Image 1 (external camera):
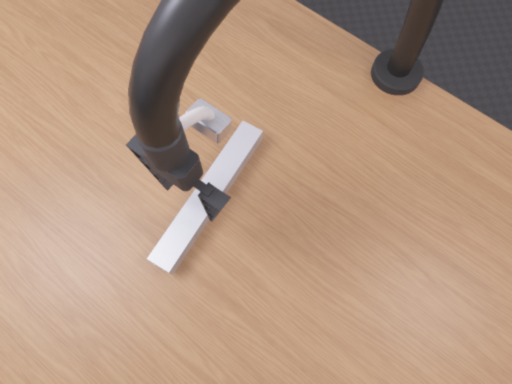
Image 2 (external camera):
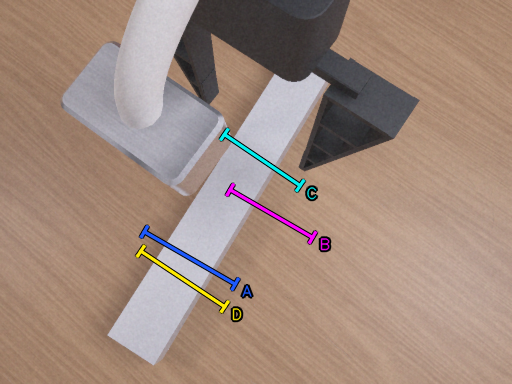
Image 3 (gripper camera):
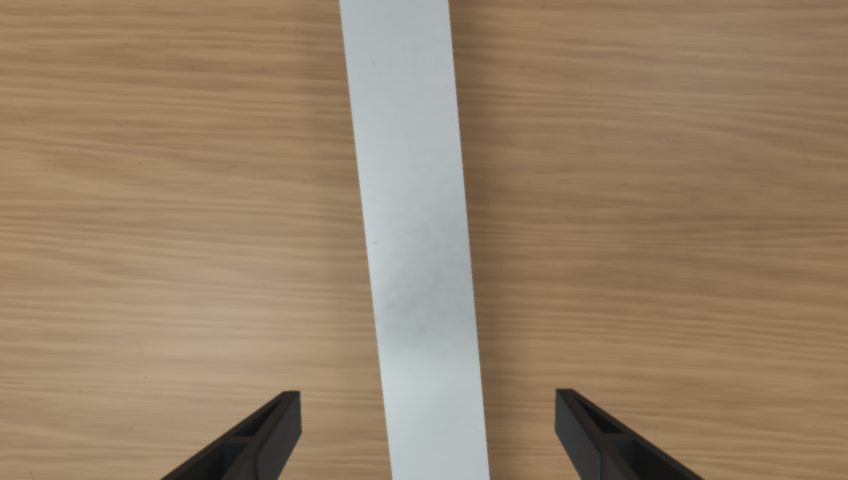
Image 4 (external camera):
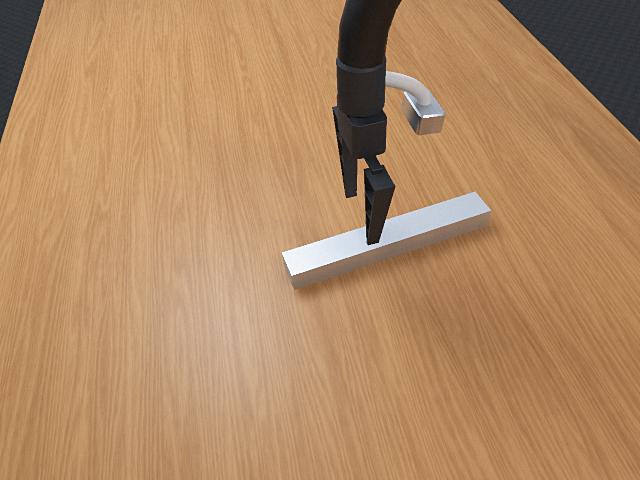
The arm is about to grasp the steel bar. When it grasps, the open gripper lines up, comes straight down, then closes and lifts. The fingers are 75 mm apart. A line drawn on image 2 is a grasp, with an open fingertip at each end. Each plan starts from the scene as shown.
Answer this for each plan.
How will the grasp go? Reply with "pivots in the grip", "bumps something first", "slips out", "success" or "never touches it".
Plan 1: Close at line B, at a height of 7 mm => bumps something first
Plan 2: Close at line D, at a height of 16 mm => pivots in the grip
